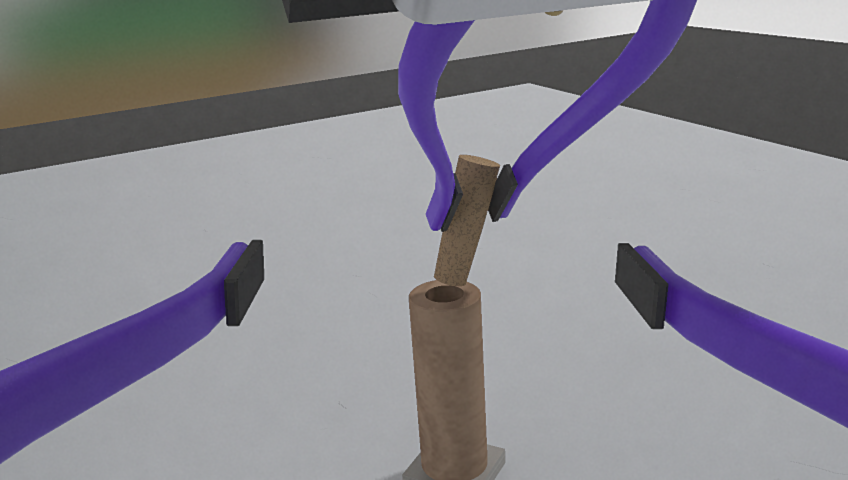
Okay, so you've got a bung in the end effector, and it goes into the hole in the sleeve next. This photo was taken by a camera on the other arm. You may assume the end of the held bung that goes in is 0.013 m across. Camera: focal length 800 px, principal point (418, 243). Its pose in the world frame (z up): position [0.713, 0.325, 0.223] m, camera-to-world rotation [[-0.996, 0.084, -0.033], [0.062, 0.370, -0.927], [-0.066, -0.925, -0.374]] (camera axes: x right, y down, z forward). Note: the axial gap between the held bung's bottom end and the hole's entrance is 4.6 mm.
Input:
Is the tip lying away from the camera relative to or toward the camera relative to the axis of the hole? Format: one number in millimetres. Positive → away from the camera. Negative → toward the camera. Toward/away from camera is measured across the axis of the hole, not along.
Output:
0.9
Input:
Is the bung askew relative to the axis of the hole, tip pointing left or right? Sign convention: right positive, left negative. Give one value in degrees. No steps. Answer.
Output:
-16
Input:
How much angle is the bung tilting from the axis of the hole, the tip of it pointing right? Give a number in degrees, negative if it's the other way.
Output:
-16
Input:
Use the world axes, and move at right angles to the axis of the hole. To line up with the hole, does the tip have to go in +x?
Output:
Yes
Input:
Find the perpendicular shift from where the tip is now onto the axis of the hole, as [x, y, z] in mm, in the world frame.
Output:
[2.1, 0.8, 0.0]
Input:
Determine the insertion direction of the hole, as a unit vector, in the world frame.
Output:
[0.00, 0.00, -1.00]
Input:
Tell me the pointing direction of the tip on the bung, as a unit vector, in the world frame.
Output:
[0.29, 0.07, -0.96]
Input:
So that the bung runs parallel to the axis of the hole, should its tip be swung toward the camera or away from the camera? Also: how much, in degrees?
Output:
Away, 6 degrees
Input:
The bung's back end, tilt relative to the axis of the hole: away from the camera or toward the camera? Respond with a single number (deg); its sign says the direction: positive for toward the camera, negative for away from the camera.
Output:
-6
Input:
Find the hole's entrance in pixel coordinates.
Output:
(444, 293)
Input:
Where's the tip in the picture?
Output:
(449, 279)
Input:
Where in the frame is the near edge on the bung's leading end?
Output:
(450, 285)
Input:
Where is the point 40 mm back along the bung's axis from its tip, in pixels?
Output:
(478, 165)
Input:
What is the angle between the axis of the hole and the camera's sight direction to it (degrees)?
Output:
64 degrees
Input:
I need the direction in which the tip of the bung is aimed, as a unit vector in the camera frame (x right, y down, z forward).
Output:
[-0.22, 0.94, 0.28]
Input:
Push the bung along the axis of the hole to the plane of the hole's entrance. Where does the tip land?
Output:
(450, 292)
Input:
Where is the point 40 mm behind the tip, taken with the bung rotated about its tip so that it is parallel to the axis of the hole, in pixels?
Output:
(443, 165)
